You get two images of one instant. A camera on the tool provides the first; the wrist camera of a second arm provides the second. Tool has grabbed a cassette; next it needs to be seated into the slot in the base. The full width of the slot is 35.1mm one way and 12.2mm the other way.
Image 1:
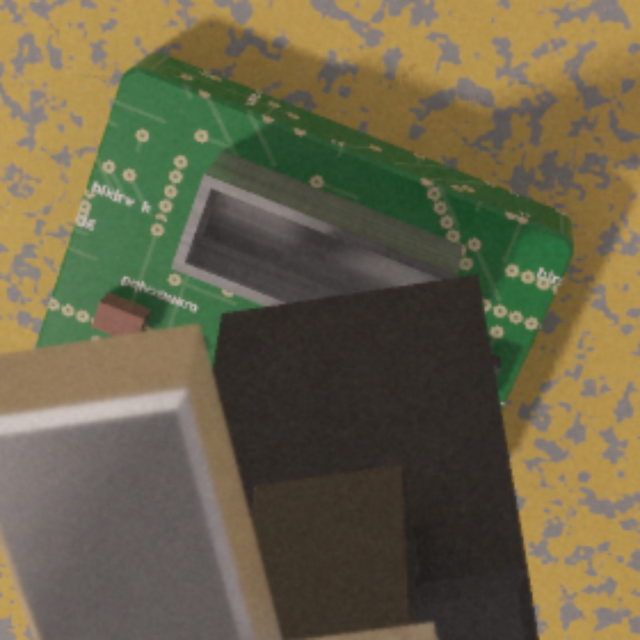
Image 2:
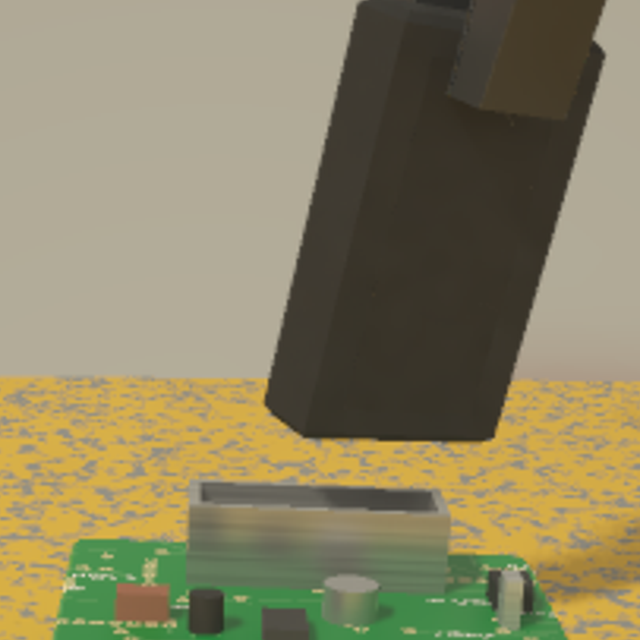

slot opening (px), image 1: [312, 271]
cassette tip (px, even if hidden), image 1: [356, 324]
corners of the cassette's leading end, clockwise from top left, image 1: [234, 315], [468, 279], [477, 334], [247, 368]
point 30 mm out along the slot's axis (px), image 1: [273, 361]
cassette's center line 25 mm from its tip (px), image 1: [357, 436]
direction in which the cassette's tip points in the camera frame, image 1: [0.00, -0.43, 0.90]
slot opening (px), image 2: [317, 497]
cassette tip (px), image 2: [378, 429]
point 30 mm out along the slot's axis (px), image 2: [330, 294]
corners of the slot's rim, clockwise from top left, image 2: [199, 481], [430, 491], [439, 512], [199, 503]
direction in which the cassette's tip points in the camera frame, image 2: [-0.21, 0.88, 0.43]
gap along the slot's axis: 10.6 mm
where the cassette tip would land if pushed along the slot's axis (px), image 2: [372, 499]
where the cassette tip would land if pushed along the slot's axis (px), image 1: [365, 295]
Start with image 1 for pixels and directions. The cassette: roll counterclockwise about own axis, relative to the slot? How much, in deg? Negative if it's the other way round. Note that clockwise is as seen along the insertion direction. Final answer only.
+29.8
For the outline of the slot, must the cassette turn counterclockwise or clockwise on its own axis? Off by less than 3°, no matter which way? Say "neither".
clockwise
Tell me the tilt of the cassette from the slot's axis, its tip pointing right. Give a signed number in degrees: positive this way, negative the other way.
-9.6
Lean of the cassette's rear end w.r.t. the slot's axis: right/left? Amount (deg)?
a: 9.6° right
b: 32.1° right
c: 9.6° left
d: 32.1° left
a
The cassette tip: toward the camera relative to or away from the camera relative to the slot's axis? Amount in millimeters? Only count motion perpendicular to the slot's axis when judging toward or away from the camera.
away, 0.5 mm
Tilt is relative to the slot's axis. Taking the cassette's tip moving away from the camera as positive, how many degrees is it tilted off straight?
-5.1°
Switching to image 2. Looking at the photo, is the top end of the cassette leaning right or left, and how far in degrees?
Right, 10.1°
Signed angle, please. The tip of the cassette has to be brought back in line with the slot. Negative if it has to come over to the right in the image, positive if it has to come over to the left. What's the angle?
-10.1°
